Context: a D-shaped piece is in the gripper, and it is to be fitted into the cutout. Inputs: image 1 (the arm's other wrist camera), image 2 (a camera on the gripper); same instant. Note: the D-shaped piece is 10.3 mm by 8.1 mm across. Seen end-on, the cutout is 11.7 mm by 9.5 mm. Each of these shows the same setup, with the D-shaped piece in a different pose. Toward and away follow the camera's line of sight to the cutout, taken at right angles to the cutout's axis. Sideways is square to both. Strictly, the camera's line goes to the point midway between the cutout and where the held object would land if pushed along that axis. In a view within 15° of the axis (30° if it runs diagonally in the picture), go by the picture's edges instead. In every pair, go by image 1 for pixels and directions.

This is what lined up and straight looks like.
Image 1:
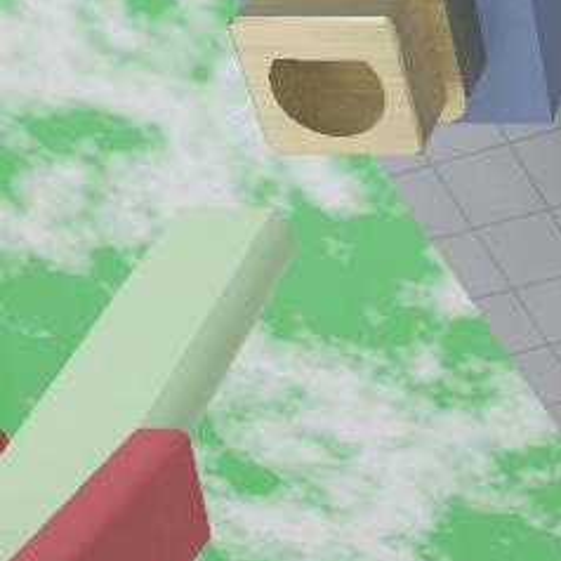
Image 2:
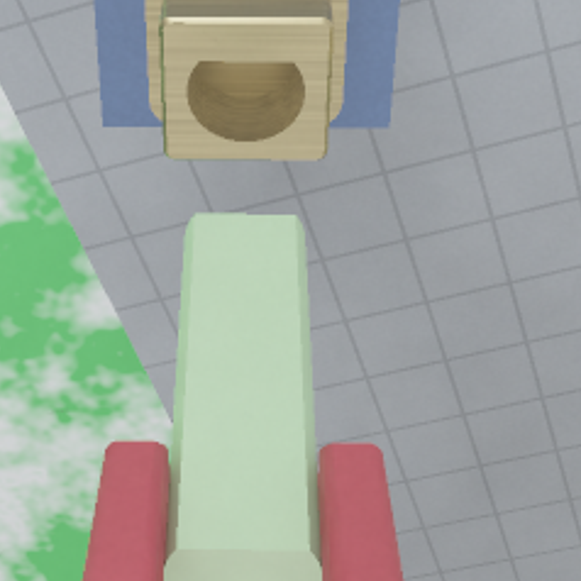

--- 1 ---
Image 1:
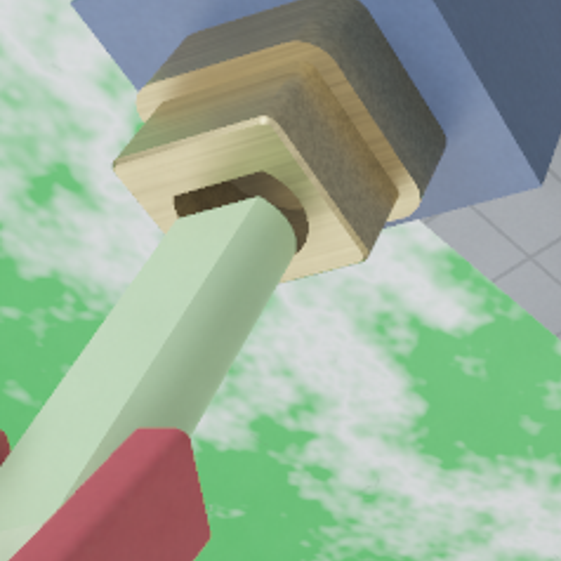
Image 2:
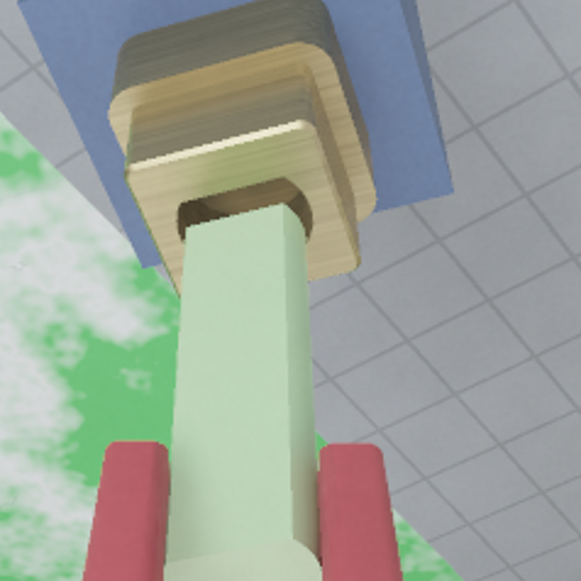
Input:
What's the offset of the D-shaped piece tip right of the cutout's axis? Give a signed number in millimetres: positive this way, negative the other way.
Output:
0.5

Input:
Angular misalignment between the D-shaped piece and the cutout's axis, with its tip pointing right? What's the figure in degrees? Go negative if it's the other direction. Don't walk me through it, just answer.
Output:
0

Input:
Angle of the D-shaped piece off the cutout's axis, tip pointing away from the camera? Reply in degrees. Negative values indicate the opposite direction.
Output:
0

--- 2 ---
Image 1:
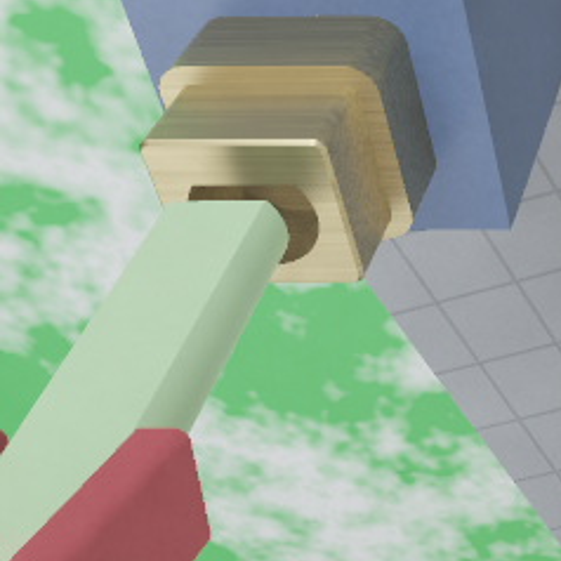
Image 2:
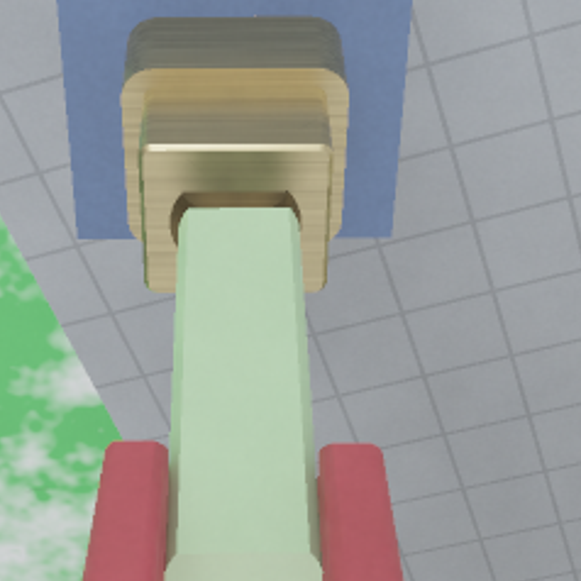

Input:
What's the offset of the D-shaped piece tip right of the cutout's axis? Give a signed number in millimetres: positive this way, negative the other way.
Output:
-1.4

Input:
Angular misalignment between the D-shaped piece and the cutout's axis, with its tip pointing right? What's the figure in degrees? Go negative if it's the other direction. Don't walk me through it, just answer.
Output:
-1

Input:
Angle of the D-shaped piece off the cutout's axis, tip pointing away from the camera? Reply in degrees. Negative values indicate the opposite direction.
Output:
-1

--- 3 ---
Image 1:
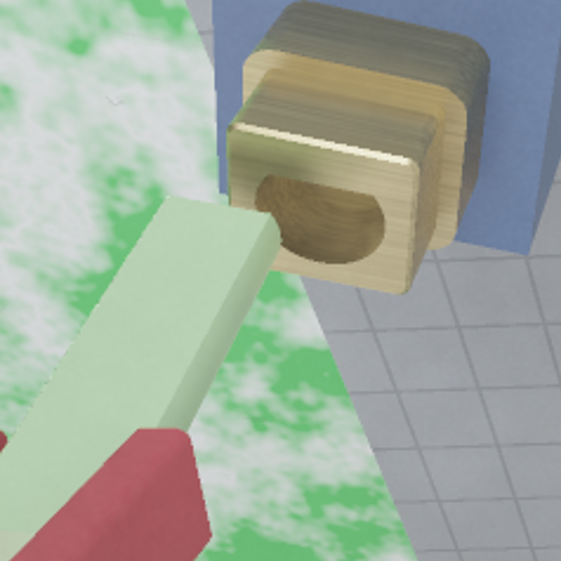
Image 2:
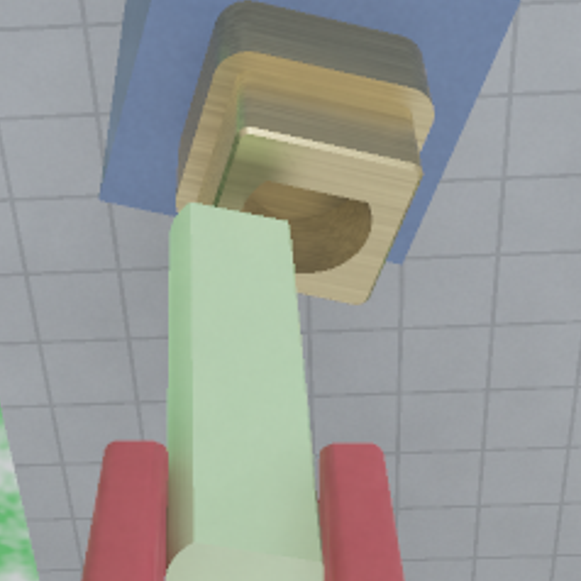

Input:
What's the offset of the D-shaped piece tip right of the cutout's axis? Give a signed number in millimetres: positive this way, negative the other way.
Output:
-6.7

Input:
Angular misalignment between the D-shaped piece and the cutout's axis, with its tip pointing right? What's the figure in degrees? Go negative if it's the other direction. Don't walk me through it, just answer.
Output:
-2
